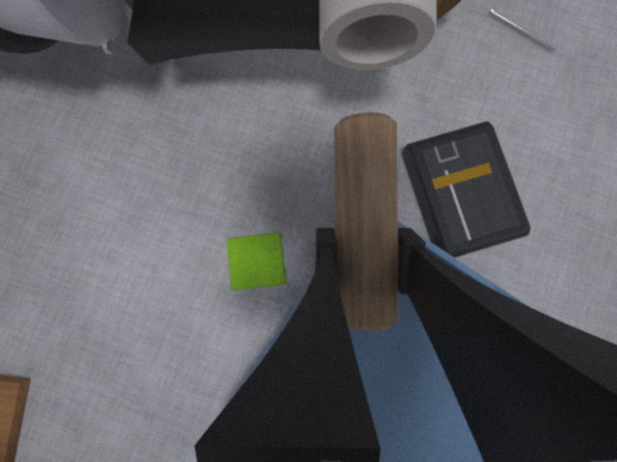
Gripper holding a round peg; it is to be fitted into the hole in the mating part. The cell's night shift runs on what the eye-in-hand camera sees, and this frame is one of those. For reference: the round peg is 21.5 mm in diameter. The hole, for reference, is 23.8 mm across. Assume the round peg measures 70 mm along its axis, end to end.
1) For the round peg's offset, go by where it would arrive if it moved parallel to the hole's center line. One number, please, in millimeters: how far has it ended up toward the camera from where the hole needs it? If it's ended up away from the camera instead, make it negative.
-14.7 mm

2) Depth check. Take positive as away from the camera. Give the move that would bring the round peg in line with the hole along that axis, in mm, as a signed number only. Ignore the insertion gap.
-14.7

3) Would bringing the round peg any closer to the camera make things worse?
No

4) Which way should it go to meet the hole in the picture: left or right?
Right

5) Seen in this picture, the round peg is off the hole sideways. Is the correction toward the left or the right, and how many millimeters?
Toward the right, 3.4 mm

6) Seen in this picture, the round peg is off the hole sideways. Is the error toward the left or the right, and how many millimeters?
Toward the left, 3.4 mm
